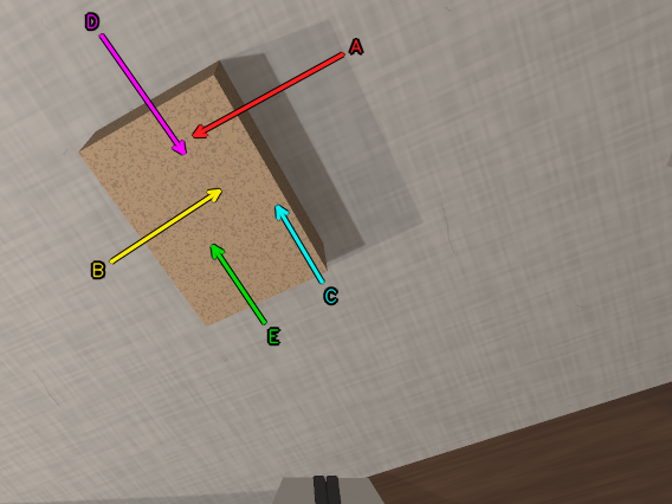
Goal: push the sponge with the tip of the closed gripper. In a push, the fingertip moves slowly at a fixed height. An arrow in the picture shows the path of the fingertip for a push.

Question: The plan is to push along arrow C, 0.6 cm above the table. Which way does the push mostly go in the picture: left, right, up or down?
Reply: up

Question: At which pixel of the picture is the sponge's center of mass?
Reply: [212, 202]

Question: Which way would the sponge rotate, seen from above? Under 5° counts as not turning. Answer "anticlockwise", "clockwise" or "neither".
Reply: anticlockwise
